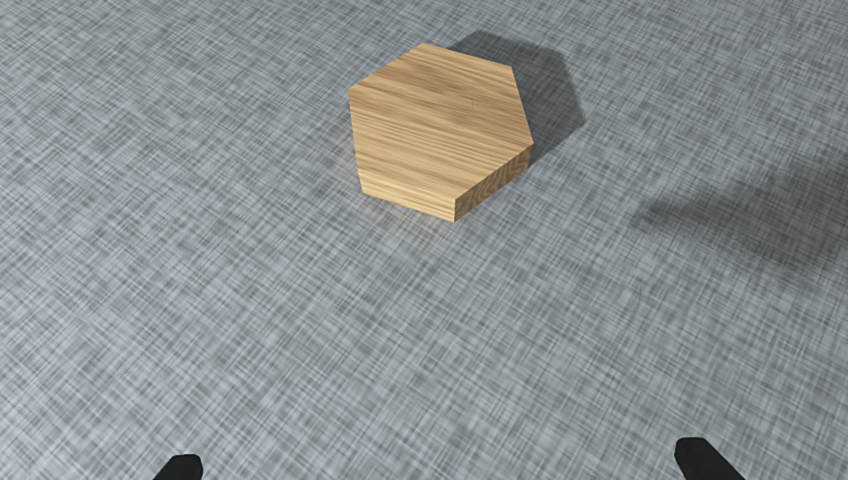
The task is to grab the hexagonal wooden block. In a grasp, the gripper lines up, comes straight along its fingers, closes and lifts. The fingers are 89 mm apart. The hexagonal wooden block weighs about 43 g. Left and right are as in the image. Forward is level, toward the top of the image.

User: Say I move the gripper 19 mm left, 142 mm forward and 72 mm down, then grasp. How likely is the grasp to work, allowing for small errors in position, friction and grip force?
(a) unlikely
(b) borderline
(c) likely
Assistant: a

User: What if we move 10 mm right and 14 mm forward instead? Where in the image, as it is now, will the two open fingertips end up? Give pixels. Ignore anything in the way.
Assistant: [262, 391] and [711, 375]

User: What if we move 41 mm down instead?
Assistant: [263, 477] and [613, 466]

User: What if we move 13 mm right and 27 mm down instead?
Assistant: [303, 474] and [687, 461]
